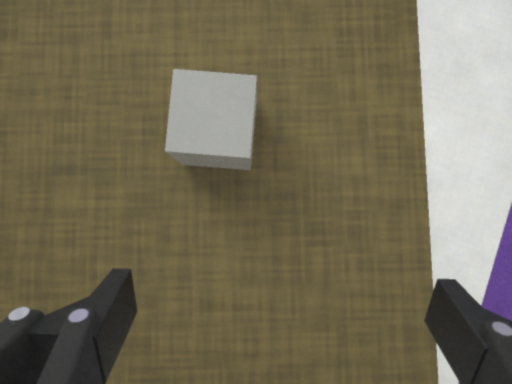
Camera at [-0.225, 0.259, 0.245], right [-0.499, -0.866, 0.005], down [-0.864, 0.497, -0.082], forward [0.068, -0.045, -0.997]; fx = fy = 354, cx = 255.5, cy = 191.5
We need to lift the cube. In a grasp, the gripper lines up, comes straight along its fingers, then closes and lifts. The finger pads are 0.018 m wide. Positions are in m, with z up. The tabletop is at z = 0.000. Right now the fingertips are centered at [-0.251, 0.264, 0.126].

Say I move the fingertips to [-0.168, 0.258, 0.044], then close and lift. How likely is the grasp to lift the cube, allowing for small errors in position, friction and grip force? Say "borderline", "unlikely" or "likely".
likely

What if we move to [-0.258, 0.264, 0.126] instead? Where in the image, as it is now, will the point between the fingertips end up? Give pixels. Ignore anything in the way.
[294, 316]

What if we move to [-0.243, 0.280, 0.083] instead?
[235, 278]

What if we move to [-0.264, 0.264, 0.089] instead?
[291, 304]

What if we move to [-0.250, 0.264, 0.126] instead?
[281, 294]
